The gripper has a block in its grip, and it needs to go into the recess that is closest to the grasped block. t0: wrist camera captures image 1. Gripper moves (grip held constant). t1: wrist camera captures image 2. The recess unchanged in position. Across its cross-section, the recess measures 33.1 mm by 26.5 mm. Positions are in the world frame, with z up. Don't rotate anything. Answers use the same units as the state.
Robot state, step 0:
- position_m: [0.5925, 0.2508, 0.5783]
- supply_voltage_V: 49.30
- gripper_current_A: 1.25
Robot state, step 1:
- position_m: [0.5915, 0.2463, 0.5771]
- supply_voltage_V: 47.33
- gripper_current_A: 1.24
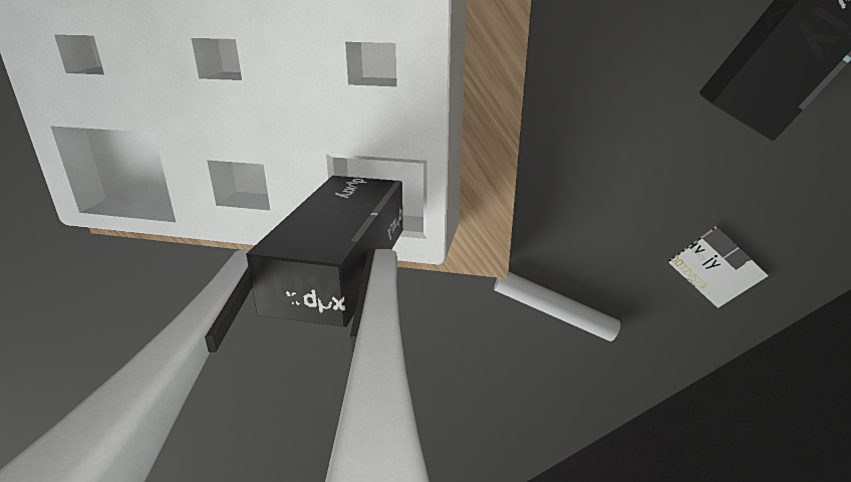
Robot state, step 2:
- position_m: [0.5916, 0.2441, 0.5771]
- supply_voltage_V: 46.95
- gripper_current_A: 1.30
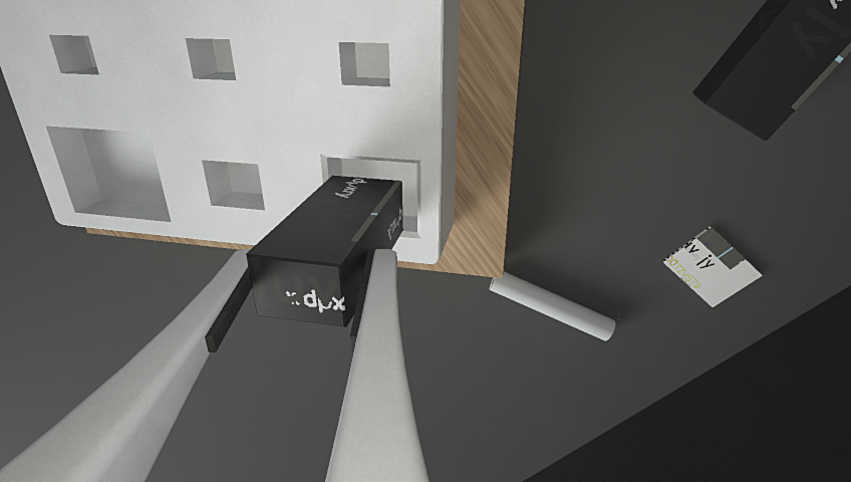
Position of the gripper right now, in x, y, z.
[0.5916, 0.2441, 0.5771]
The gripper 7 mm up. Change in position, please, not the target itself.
[0.0000, 0.0000, 0.0070]
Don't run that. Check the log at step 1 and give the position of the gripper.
[0.5915, 0.2463, 0.5771]
